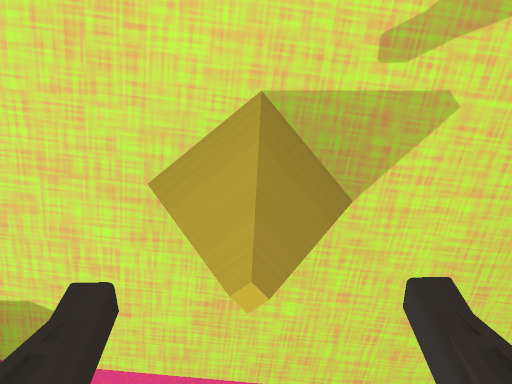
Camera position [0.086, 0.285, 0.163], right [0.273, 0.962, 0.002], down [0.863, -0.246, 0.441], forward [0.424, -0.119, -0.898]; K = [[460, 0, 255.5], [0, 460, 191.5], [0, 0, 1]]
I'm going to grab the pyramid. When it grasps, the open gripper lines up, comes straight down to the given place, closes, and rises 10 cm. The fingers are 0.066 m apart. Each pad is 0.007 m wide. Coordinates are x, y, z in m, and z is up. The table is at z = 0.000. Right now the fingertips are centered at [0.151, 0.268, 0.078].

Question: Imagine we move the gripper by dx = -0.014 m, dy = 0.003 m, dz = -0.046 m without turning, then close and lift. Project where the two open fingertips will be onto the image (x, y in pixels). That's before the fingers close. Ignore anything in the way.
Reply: [148, 162] and [364, 158]

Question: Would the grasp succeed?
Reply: No
